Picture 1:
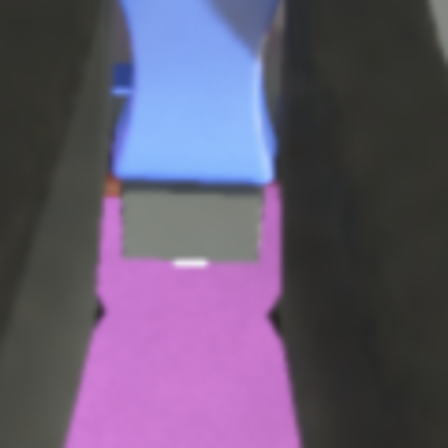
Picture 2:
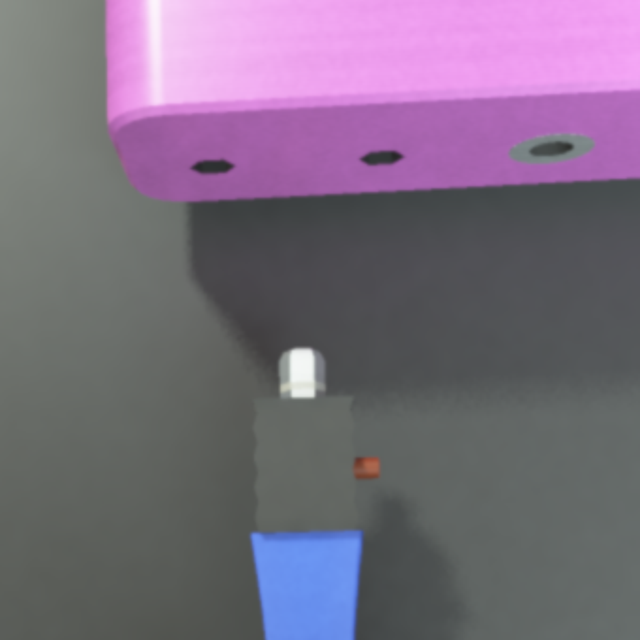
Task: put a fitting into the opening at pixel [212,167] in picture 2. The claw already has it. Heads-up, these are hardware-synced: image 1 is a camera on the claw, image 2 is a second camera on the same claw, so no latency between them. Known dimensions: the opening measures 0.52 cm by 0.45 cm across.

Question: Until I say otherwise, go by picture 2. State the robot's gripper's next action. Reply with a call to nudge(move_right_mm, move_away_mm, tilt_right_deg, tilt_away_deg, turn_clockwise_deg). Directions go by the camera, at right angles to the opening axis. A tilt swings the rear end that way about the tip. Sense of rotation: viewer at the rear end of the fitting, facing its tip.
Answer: nudge(-8.5, 1.9, 1, 0, 0)
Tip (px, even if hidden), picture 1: (190, 243)
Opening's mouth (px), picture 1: (296, 317)
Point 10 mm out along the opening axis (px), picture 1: (299, 276)
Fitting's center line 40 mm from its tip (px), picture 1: (198, 22)
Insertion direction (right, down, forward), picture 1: [0.01, 0.49, 0.87]
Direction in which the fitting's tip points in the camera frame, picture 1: [-0.01, 0.48, 0.88]
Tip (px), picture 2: (301, 352)
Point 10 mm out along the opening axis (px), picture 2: (216, 255)
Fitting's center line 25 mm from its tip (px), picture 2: (309, 602)
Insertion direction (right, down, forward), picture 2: [-0.05, -0.97, 0.25]
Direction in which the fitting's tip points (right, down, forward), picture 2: [-0.03, -0.97, 0.25]
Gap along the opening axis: 21.3 mm
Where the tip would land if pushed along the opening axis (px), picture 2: (291, 157)
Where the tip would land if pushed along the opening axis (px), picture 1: (193, 332)
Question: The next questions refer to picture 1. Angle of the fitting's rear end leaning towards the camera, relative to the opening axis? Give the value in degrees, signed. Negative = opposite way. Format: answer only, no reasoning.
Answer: 0
